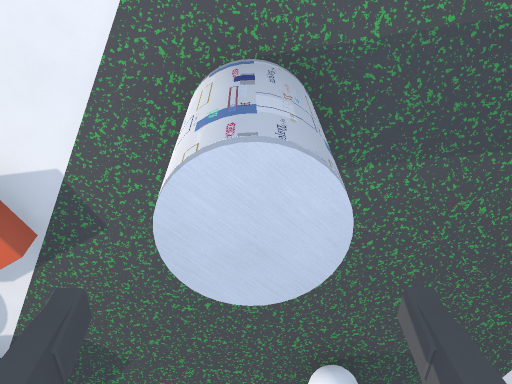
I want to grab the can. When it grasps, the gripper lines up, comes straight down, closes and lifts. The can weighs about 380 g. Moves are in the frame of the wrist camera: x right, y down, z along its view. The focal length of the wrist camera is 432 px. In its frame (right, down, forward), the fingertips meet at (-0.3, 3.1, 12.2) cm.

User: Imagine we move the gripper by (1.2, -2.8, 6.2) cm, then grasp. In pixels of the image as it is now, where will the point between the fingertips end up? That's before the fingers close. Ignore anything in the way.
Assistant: (278, 200)

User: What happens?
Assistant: A finger hits the can on the way in.

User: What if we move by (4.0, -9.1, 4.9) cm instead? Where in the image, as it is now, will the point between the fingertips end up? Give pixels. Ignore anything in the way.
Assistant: (350, 41)

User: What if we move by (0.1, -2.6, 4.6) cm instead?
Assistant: (251, 207)
